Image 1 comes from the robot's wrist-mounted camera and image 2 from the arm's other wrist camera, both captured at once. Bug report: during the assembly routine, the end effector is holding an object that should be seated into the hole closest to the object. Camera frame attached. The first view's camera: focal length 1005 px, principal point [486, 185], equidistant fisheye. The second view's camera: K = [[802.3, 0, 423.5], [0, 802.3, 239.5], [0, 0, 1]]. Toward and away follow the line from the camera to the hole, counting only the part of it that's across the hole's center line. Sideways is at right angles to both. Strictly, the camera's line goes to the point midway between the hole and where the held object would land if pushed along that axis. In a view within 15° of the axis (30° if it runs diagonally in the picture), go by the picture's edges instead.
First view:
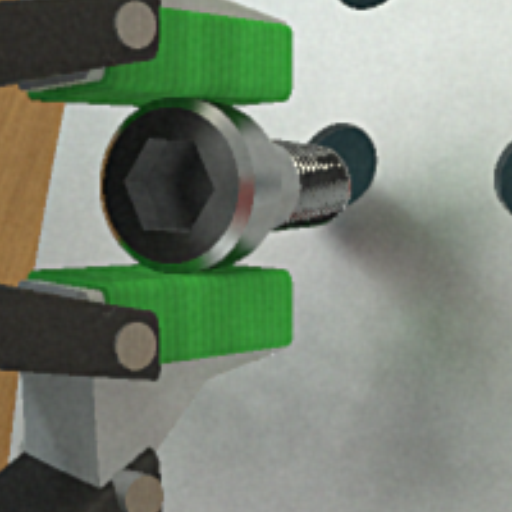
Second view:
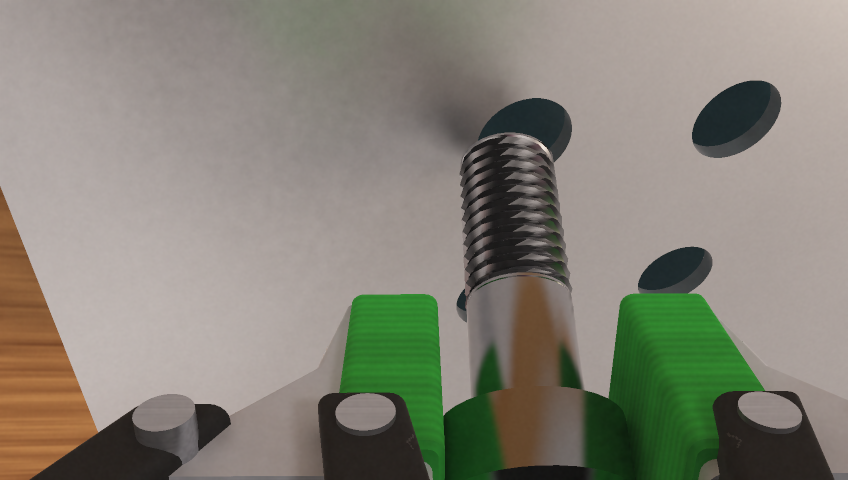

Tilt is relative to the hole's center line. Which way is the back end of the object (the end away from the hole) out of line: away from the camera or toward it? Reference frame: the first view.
Toward it
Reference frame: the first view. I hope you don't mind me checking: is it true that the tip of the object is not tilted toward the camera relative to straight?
Yes
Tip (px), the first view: [314, 185]
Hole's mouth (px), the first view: [337, 165]
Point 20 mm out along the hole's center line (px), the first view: [269, 130]
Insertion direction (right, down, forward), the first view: [0.32, 0.21, 0.92]
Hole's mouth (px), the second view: [524, 140]
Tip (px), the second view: [505, 162]
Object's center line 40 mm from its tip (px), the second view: [534, 471]
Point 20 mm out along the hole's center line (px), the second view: [578, 244]
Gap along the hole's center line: 5.0 mm
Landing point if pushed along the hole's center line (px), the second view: [494, 139]
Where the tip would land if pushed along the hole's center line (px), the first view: [329, 192]
